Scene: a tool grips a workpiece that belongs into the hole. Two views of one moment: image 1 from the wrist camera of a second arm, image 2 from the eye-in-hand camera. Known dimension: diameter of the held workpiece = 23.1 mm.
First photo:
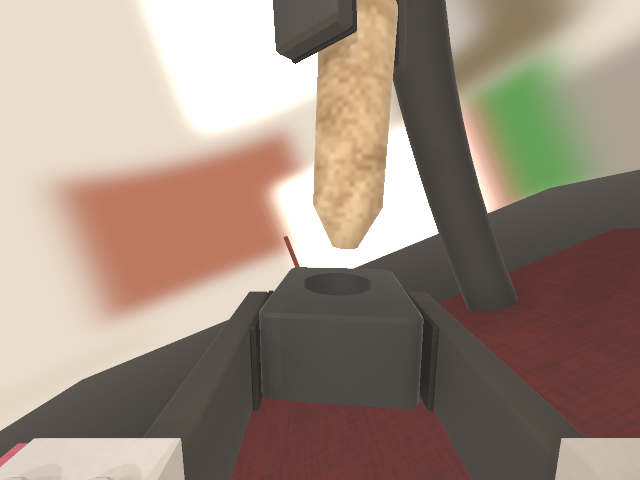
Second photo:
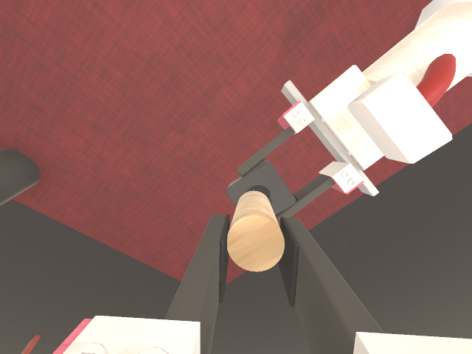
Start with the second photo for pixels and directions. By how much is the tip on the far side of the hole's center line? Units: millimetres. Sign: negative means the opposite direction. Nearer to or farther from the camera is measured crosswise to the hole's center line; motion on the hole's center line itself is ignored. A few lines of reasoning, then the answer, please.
The second photo: tip at [253, 202], hole at [258, 199]
The first photo: tip at [345, 246], hole at [337, 282]
Let g be the gap along the axis, d the offset away from the second photo's camera, and s the offset to the right in the second photo
s ≈ -3.8 mm
In the second photo it looks 2.3 mm out along the axis: 0.26 g + 0.96 d + 0.04 s = 2.3
In the first photo it looks 12.3 mm out along the axis: 0.95 g + 0.16 d - 0.27 s = 12.3
Solving: g = 12.0 mm, d = -0.7 mm
So: -0.7
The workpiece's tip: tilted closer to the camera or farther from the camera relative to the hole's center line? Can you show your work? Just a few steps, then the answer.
Tip at [253, 202]
50 mm back along its center line: [254, 225]
If it were straight, that would be at [254, 230]
The difference has a component of 4.7 px closer to the camera
At about 1.89 px/mm, that's 4.7 / 1.89 = 2.5 mm
Its back end leans asin(2.5 / 50) = 3° that way, so its tip points farther from the camera
So: Farther
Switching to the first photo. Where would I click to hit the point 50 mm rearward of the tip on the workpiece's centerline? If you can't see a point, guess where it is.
[353, 89]
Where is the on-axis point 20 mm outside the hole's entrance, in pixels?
[337, 223]
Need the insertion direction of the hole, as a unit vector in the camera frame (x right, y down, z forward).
[0.00, 0.99, 0.13]
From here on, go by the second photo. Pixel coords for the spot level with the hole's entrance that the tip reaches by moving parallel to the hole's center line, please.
[253, 198]
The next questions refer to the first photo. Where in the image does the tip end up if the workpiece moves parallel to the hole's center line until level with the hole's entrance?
[344, 280]
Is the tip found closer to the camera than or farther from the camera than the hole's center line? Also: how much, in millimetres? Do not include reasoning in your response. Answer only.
Farther, 3.0 mm
